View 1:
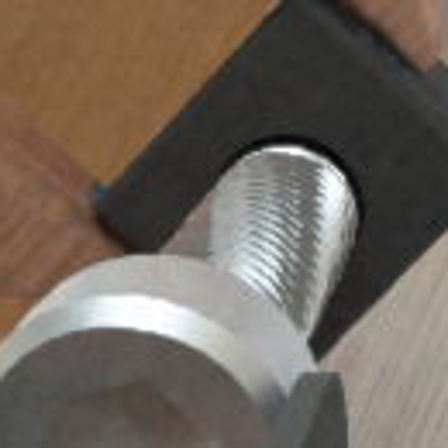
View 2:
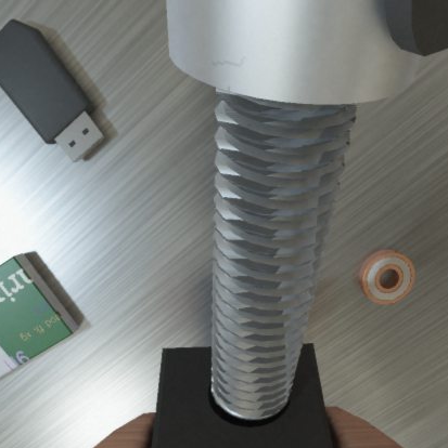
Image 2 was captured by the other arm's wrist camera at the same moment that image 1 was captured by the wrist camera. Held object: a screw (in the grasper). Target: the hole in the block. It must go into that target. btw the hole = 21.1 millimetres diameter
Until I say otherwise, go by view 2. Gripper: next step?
Swing the screw's back end 4° left, pivoting on its tip. Then guide it straight in.
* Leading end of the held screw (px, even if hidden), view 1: (286, 214)
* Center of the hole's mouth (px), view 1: (287, 210)
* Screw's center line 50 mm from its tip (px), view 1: (206, 342)
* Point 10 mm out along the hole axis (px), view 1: (278, 227)
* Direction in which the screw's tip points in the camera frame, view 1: [0.06, -0.27, 0.96]
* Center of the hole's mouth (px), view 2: (249, 392)
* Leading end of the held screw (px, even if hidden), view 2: (251, 389)
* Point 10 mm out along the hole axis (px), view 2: (249, 365)
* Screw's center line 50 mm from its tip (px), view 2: (274, 197)
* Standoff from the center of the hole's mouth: 0.8 mm
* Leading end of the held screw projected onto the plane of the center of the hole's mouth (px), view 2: (250, 391)
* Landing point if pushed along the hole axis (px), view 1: (287, 213)
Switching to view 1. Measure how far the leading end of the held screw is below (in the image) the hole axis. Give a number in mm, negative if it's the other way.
0.4
